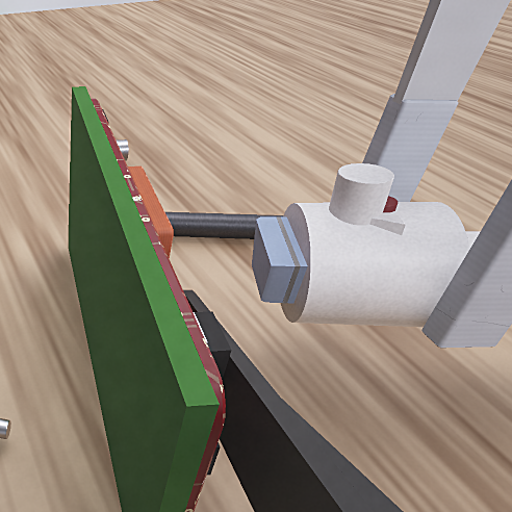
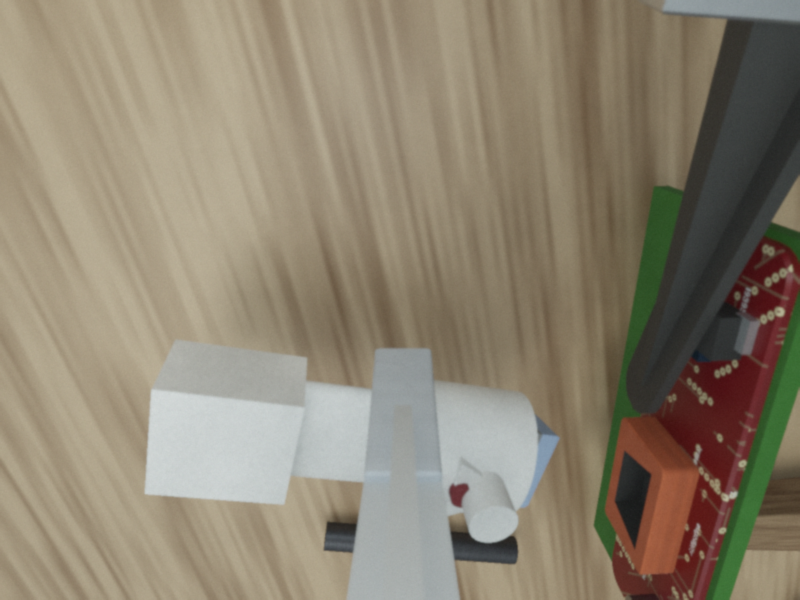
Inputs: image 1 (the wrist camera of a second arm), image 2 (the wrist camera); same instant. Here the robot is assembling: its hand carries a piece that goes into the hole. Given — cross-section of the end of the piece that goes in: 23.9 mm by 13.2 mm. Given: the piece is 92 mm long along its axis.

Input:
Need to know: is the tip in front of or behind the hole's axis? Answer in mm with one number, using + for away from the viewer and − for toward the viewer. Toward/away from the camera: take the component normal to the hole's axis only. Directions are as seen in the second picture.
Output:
-4.6
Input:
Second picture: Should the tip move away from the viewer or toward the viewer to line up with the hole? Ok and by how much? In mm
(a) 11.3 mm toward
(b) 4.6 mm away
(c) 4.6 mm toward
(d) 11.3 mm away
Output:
b
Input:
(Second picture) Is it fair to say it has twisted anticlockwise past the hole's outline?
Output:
No
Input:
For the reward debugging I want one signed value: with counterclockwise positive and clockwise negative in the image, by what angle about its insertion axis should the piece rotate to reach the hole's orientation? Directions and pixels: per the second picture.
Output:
4°
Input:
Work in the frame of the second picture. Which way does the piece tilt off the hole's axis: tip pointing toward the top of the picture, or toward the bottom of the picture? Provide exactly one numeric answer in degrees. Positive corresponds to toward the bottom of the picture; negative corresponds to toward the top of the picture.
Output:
7
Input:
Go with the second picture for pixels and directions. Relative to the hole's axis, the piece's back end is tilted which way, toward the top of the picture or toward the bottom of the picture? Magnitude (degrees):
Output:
7° up
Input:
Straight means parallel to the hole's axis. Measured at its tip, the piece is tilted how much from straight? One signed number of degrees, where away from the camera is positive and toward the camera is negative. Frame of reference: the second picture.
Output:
+13°
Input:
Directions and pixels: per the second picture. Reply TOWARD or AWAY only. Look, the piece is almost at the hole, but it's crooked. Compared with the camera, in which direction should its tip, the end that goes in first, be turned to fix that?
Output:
TOWARD
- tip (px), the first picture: (259, 261)
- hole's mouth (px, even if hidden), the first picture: (151, 232)
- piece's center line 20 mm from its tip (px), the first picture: (345, 263)
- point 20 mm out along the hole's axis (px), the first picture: (224, 228)
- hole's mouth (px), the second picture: (630, 494)
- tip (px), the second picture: (534, 455)
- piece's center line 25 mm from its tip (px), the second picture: (444, 445)
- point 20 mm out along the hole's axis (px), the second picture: (556, 497)
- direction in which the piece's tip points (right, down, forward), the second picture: [0.96, 0.16, 0.22]
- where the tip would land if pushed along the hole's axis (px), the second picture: (631, 451)
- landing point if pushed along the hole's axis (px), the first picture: (159, 267)
